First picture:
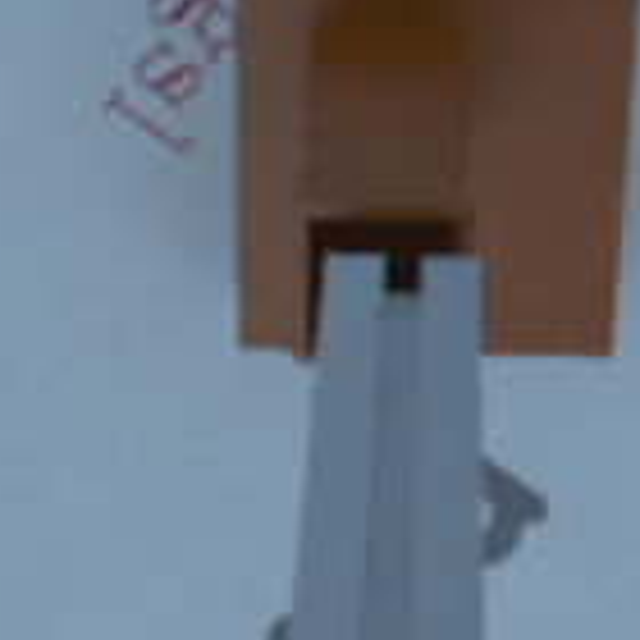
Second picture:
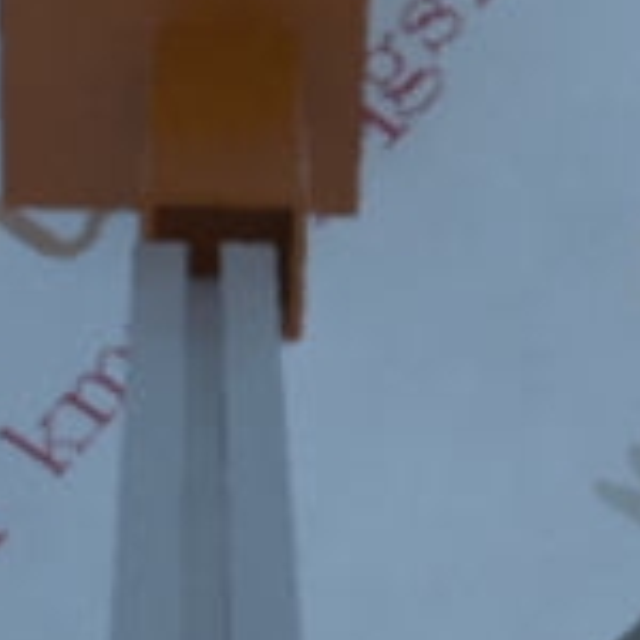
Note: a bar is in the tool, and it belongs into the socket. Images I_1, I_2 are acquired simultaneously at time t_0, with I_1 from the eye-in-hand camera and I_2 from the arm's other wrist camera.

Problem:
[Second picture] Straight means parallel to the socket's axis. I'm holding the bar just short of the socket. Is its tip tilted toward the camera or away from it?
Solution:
Away from the camera.

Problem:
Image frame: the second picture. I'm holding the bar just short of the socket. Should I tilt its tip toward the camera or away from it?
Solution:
Toward the camera.

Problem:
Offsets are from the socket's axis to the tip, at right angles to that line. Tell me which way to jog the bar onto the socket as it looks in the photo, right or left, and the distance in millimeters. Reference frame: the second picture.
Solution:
Right, 2.1 millimeters

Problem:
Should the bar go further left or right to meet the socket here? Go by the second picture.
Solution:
right
